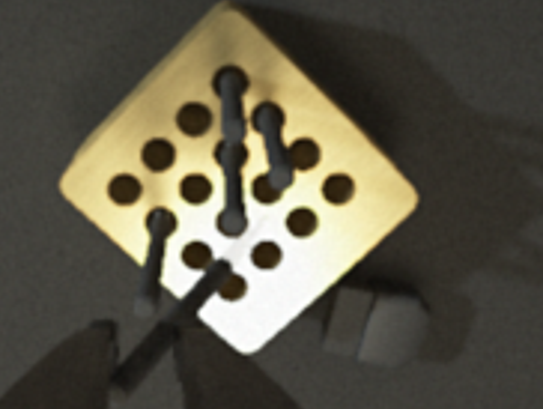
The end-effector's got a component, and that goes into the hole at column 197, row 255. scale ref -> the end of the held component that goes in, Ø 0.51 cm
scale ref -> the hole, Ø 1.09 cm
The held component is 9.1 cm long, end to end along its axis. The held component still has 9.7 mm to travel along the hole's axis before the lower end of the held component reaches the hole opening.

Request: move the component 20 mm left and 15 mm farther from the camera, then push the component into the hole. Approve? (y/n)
No. Tilt the component's tail end 22° right and 5° closer to the camera, pivoting on its tip. Then make that move, and slide it straight in.
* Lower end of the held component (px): (266, 216)
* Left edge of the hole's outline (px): (178, 256)
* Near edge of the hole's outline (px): (196, 238)
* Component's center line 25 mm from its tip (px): (233, 254)
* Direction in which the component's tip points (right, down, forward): [0.44, -0.50, 0.74]
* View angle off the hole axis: 21°
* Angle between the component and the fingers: 32°
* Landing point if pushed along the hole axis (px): (264, 205)
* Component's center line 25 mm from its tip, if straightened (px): (271, 248)
